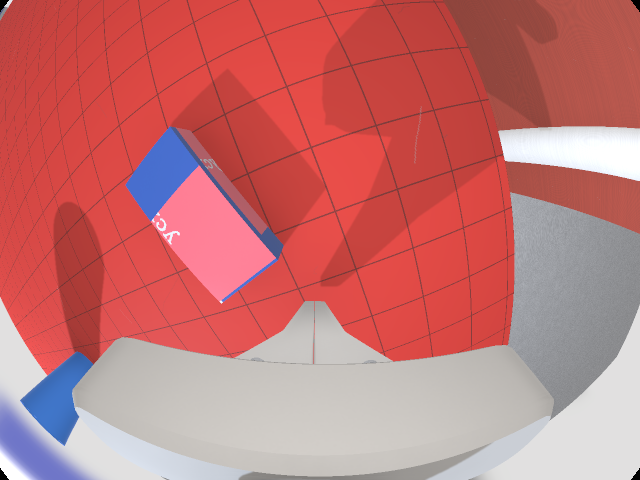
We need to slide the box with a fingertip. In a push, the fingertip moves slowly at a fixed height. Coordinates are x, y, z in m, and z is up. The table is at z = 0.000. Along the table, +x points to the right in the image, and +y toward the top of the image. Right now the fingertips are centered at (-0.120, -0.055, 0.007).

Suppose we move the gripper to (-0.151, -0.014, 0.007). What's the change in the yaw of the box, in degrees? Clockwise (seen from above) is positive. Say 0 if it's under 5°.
-7

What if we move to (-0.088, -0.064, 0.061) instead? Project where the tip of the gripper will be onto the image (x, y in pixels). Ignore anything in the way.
(390, 389)
